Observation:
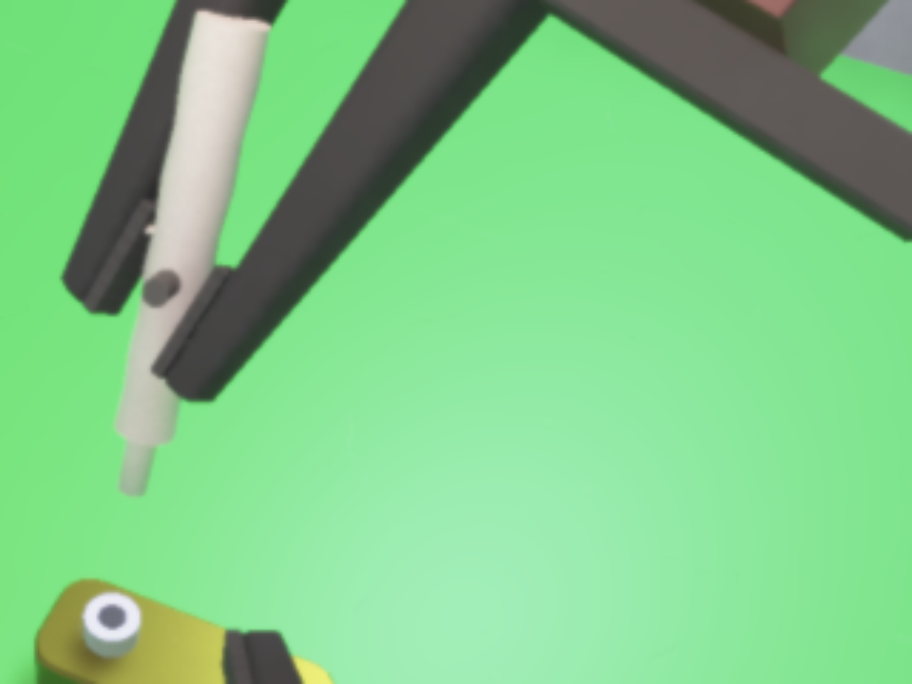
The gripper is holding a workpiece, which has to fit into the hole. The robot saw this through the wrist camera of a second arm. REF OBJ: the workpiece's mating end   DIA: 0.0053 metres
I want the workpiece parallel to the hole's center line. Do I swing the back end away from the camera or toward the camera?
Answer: Toward

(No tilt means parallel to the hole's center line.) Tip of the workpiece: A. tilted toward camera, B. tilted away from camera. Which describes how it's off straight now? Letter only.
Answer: A

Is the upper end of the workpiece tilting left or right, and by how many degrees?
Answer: Right, 7 degrees

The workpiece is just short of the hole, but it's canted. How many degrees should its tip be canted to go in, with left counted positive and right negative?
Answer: -7°

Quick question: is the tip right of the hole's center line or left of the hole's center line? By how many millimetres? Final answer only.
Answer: Right, 2 mm
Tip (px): (132, 489)
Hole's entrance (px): (112, 616)
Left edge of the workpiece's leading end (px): (116, 486)
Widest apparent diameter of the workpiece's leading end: 32 px
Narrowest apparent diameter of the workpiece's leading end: 17 px
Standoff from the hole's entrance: 39 mm
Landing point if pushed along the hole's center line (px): (123, 617)
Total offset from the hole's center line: 2 mm
